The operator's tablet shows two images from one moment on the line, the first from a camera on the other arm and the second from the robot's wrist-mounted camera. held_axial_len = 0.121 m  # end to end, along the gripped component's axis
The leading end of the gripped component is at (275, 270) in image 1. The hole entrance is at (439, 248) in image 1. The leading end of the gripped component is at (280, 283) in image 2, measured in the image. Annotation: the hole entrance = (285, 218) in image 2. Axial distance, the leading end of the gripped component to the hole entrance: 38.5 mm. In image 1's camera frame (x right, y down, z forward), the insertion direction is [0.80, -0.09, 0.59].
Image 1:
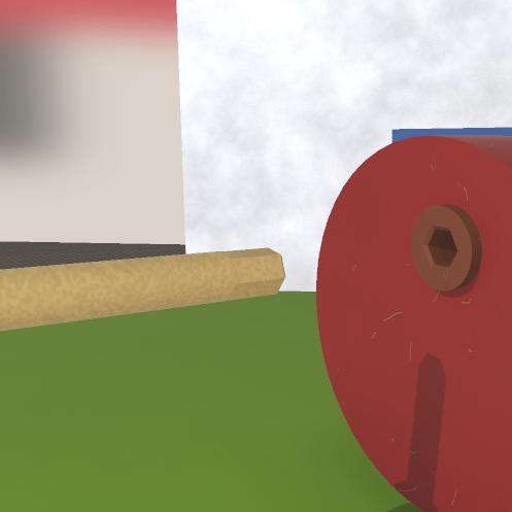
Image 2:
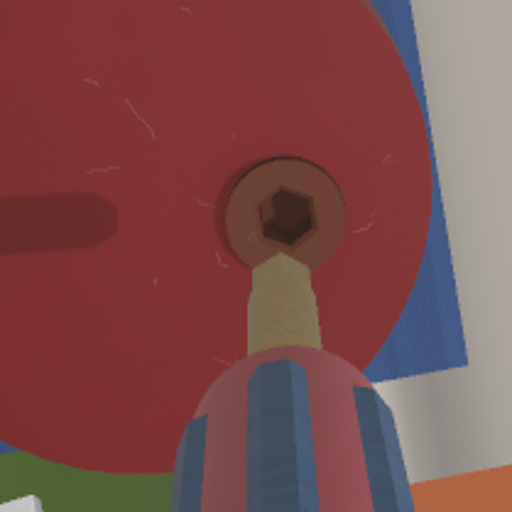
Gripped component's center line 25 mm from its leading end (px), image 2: (284, 344)
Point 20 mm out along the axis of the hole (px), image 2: (284, 254)
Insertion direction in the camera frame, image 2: [-0.10, -0.04, 0.99]
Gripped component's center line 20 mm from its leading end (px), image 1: (163, 282)

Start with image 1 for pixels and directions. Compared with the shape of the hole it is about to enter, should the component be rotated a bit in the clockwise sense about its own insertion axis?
No

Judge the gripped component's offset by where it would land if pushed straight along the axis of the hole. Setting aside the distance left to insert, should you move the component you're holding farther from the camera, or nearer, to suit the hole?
Nearer
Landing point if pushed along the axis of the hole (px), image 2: (282, 210)
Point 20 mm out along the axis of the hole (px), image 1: (363, 258)
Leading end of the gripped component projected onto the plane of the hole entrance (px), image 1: (435, 248)
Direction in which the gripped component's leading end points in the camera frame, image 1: [0.80, -0.07, 0.60]

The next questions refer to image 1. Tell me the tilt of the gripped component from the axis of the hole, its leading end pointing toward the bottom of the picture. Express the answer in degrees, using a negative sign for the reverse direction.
1

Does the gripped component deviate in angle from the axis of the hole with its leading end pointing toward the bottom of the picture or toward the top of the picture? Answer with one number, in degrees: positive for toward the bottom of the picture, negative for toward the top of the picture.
1

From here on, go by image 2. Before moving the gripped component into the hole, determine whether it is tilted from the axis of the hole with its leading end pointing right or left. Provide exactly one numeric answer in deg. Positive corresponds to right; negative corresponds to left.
-1
